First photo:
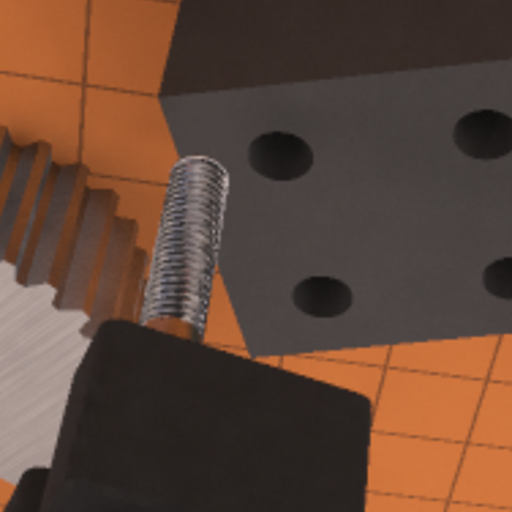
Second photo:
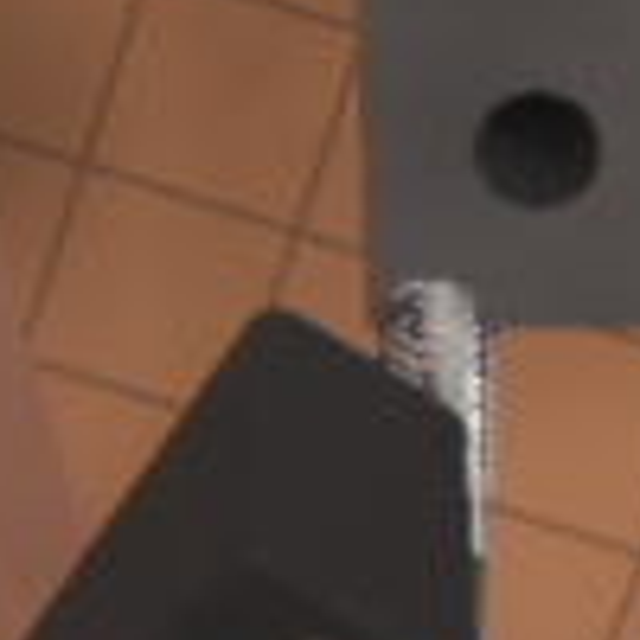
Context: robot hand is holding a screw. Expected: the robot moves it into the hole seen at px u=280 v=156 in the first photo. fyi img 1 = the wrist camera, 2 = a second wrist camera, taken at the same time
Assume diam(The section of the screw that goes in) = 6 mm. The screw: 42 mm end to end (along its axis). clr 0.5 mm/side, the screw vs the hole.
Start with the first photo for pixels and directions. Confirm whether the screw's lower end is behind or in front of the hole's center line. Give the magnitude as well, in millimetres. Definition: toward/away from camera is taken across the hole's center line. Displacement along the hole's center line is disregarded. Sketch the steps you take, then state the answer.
The first photo: tip at [199, 176], hole at [280, 156]
The second photo: tip at [431, 330], hole at [537, 150]
Let g be the gap along the axis, d the offset away from the first photo's camera, and s the offset to the right in the first photo
s ≈ -7.7 mm
In the first photo it looks 3.0 mm out along the axis: 0.68 g + 0.73 d + 0.02 s = 3.0
In the second photo it looks -6.5 mm across the axis (right is positive): 0.9 d + 0.43 s = -6.5
Solving: g = 8.4 mm, d = -3.5 mm
Final answer: In front, 3.5 mm
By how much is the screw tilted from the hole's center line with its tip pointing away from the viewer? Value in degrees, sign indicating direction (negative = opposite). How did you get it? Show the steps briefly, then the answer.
If it were straight, the screw would be seen about 44° from end-on
It's seen about 42° from end-on
Its back end leans 44 - 42 = 2° toward the viewer, so its tip points away from the viewer
Final answer: +2
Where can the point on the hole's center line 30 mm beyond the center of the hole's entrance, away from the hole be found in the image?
[248, 380]
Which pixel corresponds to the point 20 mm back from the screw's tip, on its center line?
[172, 324]
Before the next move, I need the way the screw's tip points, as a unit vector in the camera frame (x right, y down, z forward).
[-0.03, -0.62, 0.78]
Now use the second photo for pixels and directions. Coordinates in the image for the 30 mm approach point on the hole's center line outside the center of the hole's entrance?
[571, 458]
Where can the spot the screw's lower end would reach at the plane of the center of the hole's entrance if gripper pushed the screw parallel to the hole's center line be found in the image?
[431, 253]
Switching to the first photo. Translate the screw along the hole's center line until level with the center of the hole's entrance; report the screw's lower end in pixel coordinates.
[210, 120]
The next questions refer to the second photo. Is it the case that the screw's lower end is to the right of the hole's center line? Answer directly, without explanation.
No
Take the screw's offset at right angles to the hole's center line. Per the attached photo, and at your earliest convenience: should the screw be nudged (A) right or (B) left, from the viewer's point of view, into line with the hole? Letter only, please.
A
